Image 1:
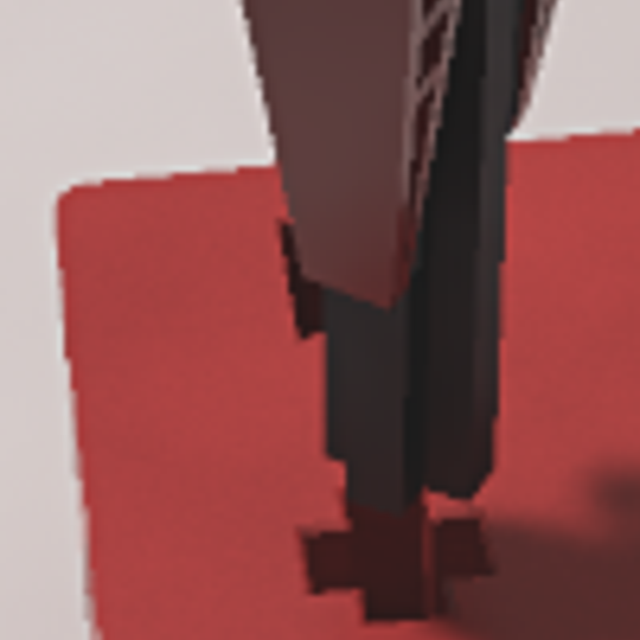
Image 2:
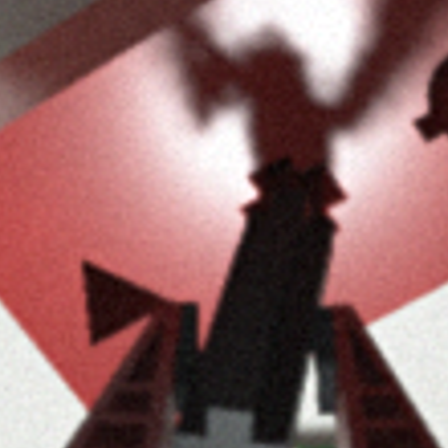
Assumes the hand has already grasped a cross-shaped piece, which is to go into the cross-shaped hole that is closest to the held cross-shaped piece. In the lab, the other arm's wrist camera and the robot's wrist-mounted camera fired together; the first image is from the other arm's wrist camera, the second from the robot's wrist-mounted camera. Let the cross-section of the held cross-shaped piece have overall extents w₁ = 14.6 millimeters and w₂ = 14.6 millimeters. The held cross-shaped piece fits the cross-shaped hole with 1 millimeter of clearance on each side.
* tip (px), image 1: (408, 463)
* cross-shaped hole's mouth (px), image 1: (395, 549)
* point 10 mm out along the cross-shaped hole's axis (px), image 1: (395, 472)
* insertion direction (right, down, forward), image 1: [0.02, 0.79, 0.61]
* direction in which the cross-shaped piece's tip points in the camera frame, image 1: [-0.01, 0.86, 0.51]
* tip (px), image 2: (291, 228)
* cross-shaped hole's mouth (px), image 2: (293, 203)
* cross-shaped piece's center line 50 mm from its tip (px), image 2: (239, 419)
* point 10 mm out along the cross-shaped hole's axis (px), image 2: (292, 231)
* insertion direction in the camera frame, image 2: [0.06, -0.32, 0.94]
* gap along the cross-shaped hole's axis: 11.6 mm
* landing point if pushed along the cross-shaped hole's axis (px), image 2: (293, 196)
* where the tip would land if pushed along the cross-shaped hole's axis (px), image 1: (409, 554)
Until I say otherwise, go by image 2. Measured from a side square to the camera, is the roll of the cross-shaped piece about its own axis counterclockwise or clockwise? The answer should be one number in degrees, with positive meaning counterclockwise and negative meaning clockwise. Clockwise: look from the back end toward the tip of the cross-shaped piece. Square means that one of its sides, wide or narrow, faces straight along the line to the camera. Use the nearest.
+12
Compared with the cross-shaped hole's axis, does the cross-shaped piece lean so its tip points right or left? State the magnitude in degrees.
right, 6°
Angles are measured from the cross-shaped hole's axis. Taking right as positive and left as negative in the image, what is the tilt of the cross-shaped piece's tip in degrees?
6°
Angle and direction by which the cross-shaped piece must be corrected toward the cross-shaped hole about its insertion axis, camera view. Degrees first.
34° counterclockwise
